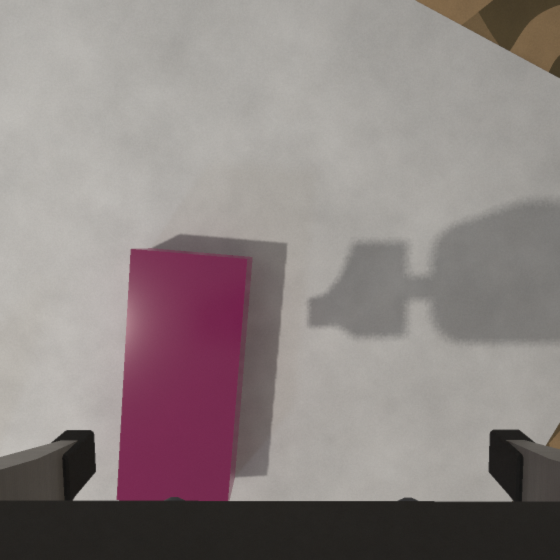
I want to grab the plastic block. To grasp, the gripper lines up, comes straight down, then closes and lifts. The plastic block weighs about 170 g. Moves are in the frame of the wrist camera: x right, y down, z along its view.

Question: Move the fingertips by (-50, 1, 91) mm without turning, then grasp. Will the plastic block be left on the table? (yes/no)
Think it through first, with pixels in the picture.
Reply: Open fingertips: (73, 378) and (293, 377)
Their height above the table: 22 mm
Way in: clear.
The fingers overlap it by 8 mm from their tips.
Width at the pads: 53 mm
Once gripped, the pads press on it about 5° from head-on.
Weight: about 170 g
Center of mass: (187, 373), 0 mm horizontally from the middle of where it's gripped
The pads can hold that.
Answer: no

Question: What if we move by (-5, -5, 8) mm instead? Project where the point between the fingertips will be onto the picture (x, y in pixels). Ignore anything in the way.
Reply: (271, 423)

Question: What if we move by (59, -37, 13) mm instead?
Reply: (485, 313)

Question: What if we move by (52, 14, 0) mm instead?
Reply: (482, 502)

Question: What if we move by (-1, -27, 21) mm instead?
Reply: (284, 340)
